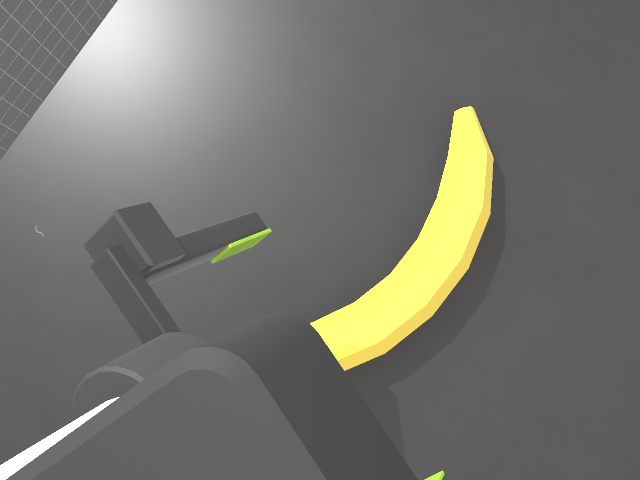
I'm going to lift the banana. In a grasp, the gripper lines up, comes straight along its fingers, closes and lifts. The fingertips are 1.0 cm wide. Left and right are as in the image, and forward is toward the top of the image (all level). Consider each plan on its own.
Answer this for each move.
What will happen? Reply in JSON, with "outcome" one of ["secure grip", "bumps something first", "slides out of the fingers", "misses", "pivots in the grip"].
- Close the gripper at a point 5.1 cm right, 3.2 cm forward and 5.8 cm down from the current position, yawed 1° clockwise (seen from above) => {"outcome": "misses"}
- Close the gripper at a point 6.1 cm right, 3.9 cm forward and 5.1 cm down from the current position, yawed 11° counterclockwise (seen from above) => {"outcome": "misses"}
